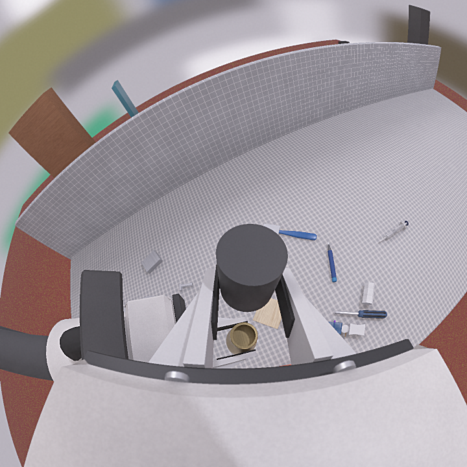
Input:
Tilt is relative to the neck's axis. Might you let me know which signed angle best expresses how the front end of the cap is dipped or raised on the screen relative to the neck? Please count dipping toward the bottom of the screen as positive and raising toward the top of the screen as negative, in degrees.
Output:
+3°

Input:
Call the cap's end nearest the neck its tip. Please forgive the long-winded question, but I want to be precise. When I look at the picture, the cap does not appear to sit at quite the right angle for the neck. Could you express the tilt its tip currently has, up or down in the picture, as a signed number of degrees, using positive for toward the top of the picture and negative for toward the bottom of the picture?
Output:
-3°

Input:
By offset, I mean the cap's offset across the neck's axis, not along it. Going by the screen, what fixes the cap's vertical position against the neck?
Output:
Bring it lower

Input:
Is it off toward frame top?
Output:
Yes

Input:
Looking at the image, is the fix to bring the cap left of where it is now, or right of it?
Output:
The fix is to bring it right.

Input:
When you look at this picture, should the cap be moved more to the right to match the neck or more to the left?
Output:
right
